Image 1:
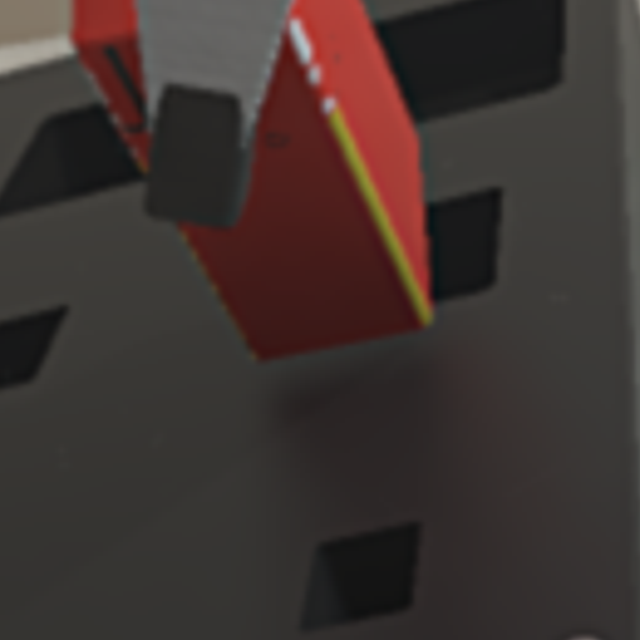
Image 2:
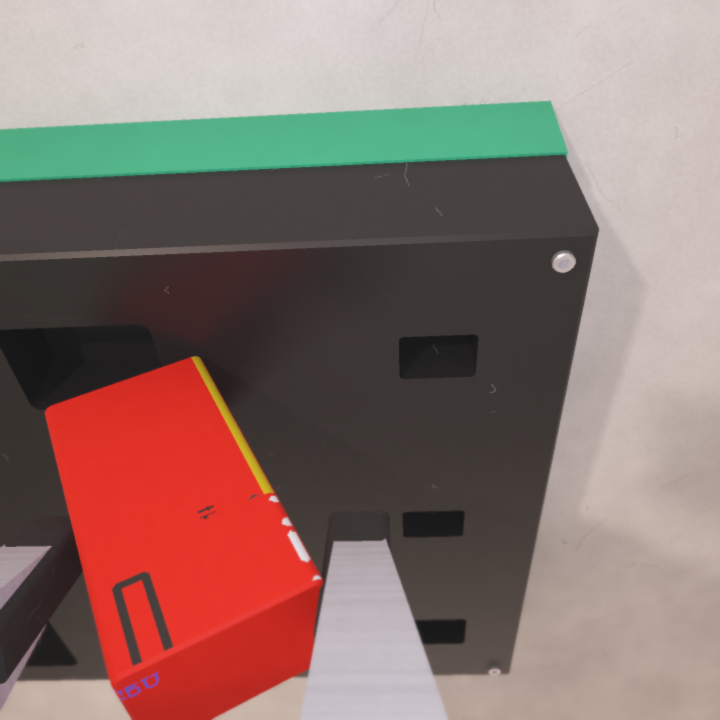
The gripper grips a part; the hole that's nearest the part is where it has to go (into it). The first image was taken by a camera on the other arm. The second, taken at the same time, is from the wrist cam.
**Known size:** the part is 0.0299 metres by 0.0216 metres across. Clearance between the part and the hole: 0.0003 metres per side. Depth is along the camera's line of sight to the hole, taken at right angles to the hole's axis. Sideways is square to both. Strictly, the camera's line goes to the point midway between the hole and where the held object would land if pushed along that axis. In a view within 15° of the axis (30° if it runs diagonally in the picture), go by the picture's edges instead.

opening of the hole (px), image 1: (414, 255)
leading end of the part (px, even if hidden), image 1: (337, 246)
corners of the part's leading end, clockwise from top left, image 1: (253, 170), (413, 136), (427, 328), (256, 362)
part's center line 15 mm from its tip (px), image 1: (300, 170)
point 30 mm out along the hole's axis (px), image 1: (342, 36)
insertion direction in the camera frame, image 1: [0.28, 0.88, 0.38]
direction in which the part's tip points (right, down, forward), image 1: [0.24, 0.59, 0.77]
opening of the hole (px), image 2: (87, 369)
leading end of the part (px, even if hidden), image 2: (138, 419)
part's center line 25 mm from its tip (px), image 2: (173, 507)
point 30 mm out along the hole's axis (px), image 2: (34, 490)
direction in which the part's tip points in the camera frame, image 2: [-0.46, -0.55, 0.70]
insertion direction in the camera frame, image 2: [0.01, -0.67, 0.74]
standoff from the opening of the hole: 8.2 mm
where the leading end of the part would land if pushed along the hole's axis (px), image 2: (148, 390)
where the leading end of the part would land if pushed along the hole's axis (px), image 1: (357, 305)

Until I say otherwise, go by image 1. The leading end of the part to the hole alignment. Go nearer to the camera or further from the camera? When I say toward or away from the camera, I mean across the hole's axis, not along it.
further

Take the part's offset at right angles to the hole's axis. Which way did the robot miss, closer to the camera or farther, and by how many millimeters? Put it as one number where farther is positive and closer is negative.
-9.1 mm

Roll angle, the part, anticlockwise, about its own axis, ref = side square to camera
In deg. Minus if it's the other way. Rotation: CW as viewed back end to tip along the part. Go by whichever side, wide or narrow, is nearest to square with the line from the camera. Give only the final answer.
-18

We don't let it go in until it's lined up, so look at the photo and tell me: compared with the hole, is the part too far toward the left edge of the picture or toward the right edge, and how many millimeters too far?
Toward the left edge, 8.5 mm

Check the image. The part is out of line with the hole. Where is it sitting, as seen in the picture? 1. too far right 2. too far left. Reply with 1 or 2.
2

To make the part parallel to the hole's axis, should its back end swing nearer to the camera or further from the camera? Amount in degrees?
28° further

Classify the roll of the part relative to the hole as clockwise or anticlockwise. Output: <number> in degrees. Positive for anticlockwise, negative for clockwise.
0

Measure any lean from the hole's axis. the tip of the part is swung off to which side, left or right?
right

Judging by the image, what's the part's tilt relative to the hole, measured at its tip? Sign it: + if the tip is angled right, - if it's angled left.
4°

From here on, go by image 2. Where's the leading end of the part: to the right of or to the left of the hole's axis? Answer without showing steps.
right

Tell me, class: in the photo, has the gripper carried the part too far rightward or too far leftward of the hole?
It has carried it too far rightward.
